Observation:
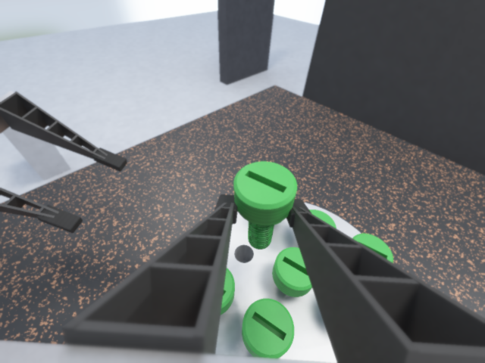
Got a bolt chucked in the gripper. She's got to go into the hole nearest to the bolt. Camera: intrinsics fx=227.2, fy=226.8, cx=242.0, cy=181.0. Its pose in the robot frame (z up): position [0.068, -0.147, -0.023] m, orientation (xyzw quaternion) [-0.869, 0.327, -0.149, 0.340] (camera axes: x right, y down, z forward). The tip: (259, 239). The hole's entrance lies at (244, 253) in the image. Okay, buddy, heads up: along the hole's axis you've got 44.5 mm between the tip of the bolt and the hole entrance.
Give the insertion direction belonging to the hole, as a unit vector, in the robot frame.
[0.00, 0.00, -1.00]
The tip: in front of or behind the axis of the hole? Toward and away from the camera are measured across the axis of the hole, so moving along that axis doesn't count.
In front
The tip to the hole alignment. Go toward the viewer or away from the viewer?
Away
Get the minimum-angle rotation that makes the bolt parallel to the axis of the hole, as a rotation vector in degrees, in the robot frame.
[0, 3, 0]
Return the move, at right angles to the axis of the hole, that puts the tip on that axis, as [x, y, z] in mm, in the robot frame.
[1.2, 13.9, 0.0]
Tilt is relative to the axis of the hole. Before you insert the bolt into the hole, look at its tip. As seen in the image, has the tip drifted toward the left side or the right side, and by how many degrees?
The right side, 2 degrees
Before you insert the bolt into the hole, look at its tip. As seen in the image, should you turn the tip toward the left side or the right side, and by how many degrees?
The left side, 2 degrees
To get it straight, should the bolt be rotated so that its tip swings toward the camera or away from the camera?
Toward the camera
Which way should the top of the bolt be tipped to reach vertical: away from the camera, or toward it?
away
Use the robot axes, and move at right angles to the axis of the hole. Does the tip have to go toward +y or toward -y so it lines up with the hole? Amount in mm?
13.9 mm +y
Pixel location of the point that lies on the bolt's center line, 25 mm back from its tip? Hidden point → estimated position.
(261, 218)
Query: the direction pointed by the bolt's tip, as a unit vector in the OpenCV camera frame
[0.01, 0.66, 0.75]
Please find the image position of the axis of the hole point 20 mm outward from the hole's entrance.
(245, 241)
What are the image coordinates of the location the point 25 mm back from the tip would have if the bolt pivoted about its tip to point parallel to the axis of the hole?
(263, 217)
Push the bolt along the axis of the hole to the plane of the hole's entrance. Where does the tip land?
(254, 266)
